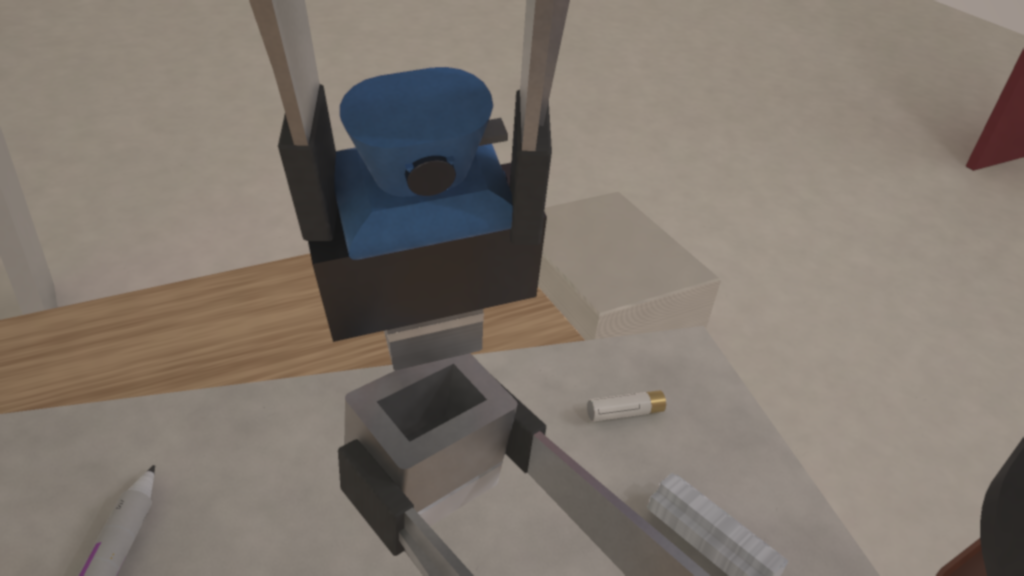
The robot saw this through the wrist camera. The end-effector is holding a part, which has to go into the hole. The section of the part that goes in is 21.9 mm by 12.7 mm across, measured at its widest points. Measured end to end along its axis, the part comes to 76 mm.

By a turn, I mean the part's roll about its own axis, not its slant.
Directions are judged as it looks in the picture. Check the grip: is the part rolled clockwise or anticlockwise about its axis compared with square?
Anticlockwise
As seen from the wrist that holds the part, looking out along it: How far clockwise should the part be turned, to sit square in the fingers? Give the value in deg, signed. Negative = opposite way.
+16
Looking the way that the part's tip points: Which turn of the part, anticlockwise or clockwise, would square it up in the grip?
Clockwise
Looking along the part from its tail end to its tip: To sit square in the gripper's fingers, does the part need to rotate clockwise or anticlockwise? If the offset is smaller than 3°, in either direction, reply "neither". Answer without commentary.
Clockwise
